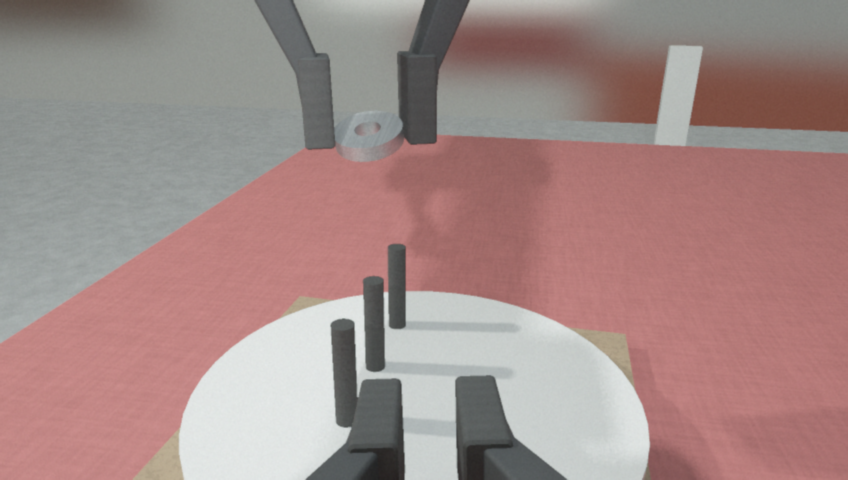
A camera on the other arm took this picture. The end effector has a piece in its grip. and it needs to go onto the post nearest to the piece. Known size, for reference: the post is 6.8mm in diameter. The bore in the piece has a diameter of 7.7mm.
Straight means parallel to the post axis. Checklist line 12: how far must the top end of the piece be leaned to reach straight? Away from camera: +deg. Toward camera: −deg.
19°
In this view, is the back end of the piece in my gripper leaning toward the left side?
Yes
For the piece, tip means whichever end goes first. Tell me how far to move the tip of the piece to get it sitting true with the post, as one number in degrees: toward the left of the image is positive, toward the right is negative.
8°
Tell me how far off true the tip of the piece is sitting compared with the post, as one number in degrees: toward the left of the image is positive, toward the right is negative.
-8°
